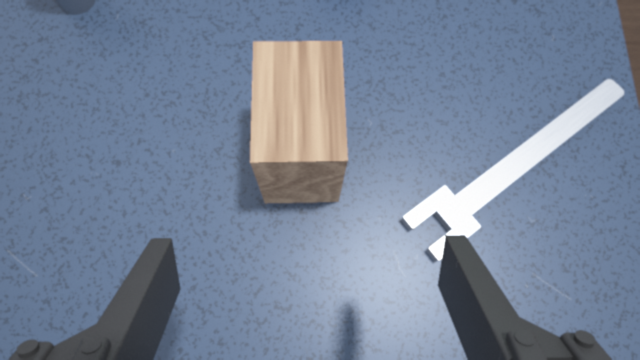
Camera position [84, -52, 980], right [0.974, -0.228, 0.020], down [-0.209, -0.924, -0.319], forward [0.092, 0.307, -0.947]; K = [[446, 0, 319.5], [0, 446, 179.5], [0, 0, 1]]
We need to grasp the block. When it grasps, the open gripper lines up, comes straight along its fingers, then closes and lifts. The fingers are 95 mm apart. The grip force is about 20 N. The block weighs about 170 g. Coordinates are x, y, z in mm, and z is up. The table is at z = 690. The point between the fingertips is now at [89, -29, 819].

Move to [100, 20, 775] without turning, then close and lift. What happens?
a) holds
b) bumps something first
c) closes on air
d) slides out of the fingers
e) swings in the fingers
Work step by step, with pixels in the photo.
Open fingertips: [210, 172] and [405, 171]
Their height above the table: 85 mm
Way in: clear.
Between the pads: nothing. They close 11 mm short of it.
Answer: c
